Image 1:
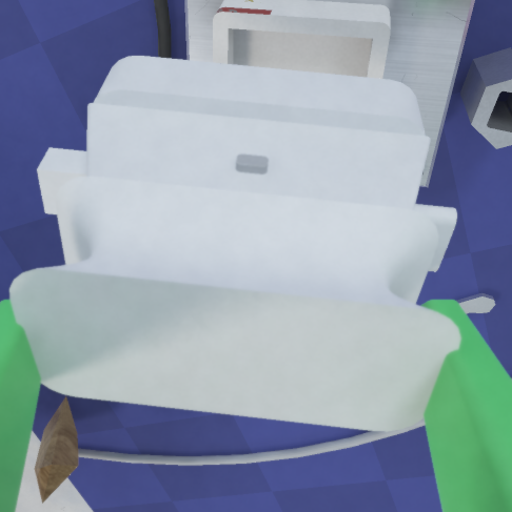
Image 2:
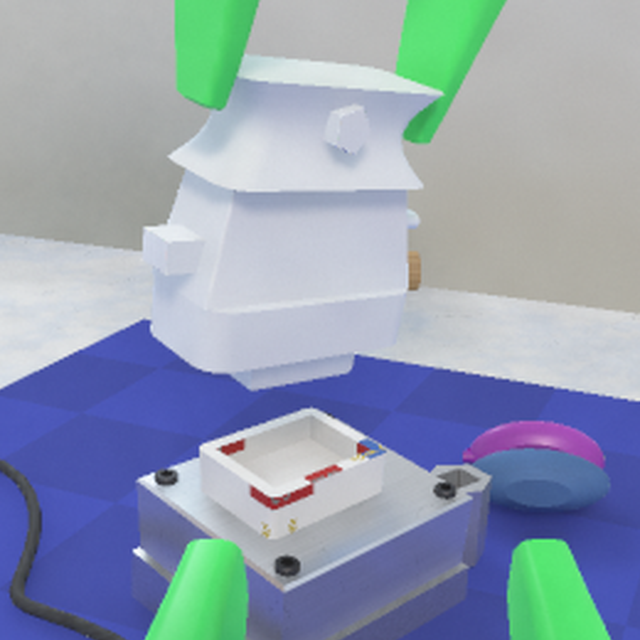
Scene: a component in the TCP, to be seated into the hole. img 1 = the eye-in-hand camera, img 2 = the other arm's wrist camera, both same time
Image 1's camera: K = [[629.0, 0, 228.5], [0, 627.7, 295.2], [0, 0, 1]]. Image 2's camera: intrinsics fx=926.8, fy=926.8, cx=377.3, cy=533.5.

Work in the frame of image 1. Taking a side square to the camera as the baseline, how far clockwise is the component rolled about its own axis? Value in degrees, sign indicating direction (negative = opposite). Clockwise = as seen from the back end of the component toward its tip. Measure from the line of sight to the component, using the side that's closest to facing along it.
-2
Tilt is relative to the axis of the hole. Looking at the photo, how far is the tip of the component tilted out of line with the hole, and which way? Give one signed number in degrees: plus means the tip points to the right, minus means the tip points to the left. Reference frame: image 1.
-5°
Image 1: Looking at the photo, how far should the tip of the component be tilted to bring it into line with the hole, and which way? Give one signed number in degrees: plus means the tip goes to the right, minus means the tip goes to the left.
5°
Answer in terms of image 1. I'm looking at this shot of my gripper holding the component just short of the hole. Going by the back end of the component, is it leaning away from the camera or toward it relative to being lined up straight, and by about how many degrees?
Away from the camera, 2°
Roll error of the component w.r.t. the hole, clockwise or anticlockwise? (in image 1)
Clockwise
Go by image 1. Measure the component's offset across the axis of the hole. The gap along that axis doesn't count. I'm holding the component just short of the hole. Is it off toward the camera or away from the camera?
It's off toward the camera.
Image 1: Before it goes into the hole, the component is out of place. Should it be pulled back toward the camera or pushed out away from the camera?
Pushed out
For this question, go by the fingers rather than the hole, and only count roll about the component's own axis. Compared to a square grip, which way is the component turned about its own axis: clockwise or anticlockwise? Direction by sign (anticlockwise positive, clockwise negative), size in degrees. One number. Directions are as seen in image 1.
-3
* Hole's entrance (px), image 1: (295, 84)
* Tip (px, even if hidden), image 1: (260, 116)
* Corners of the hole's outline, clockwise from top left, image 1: (227, 28), (373, 38), (357, 136), (227, 124)
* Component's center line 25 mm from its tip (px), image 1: (250, 187)
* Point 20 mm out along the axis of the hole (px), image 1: (285, 123)
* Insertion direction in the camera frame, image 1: [0.18, -0.65, 0.74]
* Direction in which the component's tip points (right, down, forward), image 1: [0.10, -0.70, 0.71]
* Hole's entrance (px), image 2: (294, 449)
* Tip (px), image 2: (275, 363)
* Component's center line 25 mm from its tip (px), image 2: (290, 261)
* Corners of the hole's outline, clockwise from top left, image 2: (215, 448), (311, 414), (370, 449), (275, 488)
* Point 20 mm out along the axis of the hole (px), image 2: (298, 377)
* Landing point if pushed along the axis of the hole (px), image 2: (272, 450)
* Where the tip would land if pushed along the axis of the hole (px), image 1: (275, 71)
